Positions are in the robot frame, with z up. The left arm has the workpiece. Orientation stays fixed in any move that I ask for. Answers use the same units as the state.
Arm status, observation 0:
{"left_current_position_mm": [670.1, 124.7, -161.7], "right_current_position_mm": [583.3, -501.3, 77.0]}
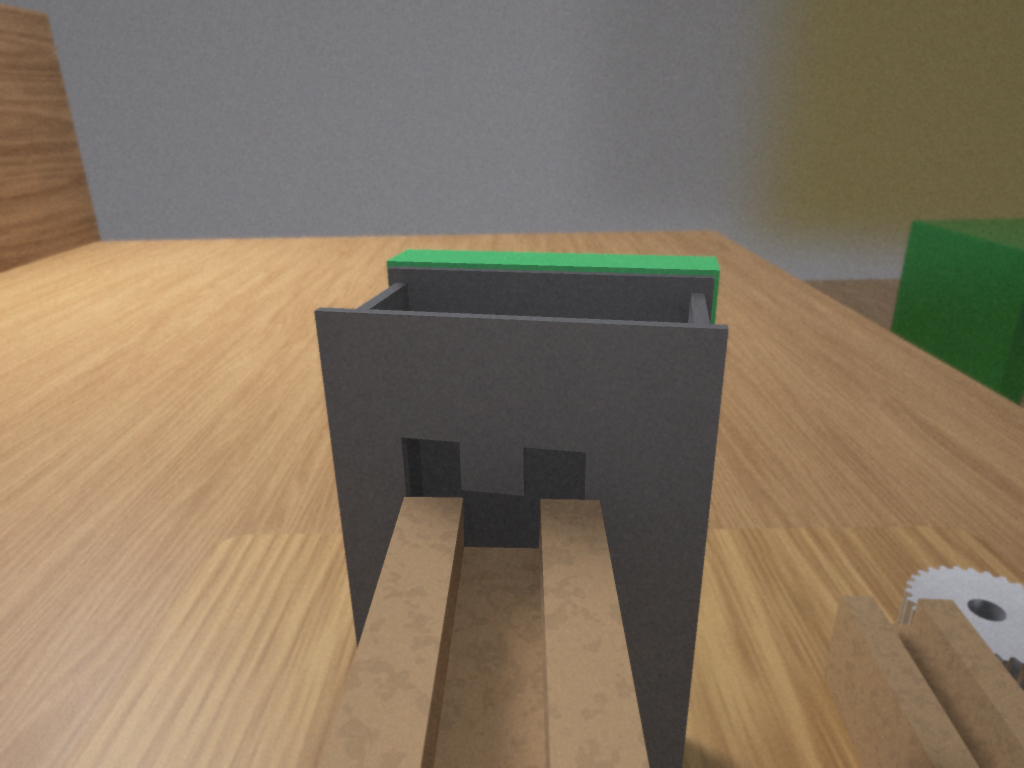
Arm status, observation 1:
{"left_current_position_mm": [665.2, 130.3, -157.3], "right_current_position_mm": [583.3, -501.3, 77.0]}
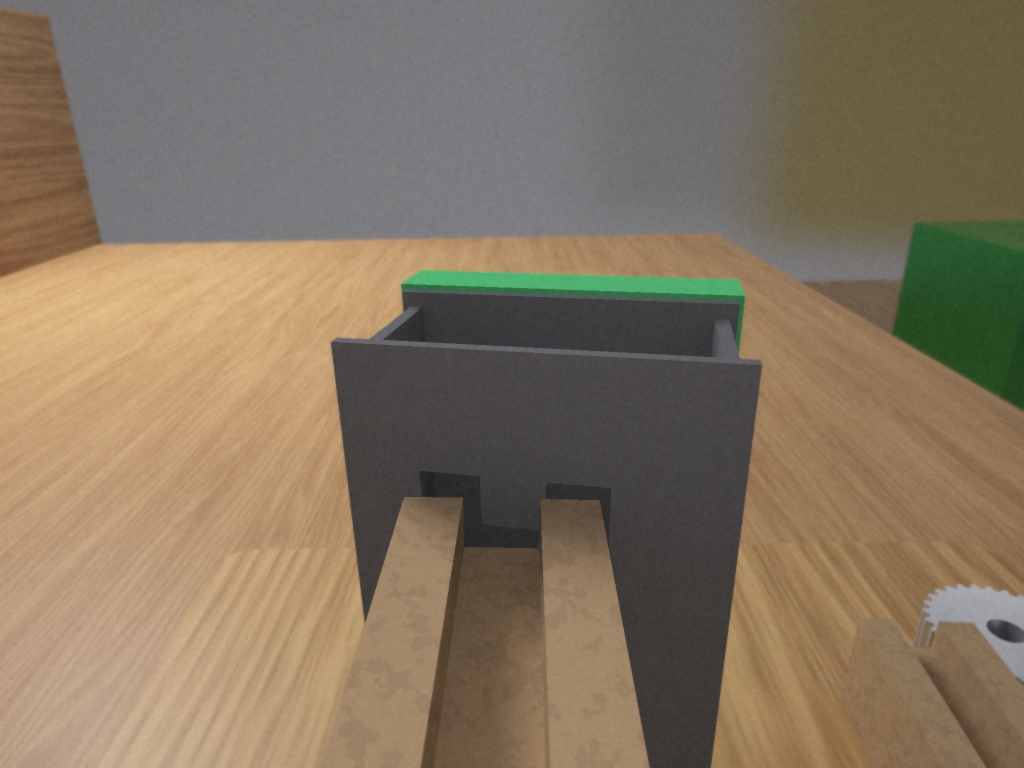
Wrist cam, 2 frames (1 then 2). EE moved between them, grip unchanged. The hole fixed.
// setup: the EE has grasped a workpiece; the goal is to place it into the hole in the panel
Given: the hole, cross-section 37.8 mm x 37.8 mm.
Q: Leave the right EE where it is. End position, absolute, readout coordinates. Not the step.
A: [583.3, -501.3, 77.0]
